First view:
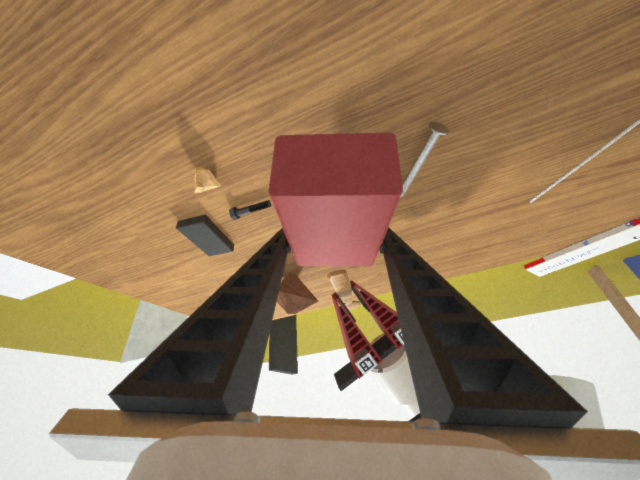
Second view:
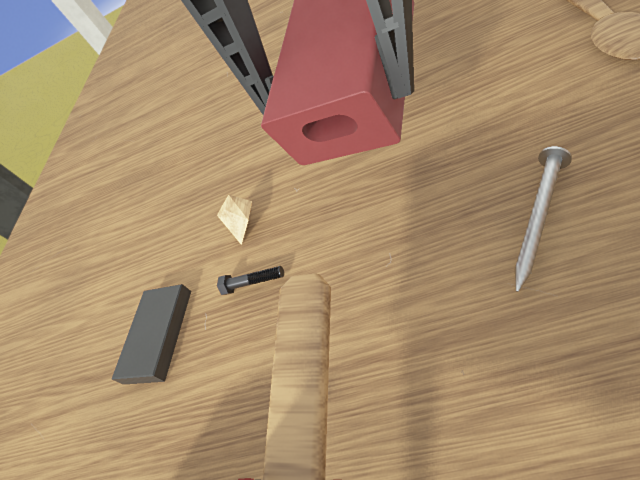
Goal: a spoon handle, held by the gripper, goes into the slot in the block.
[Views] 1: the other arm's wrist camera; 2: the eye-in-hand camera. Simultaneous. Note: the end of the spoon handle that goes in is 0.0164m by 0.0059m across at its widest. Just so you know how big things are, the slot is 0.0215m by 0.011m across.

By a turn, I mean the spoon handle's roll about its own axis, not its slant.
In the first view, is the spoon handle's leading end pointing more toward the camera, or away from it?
toward
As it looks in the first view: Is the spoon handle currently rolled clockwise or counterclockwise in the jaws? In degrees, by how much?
23.2 deg clockwise
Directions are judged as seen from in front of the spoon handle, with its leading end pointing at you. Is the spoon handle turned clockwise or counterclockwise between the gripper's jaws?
clockwise
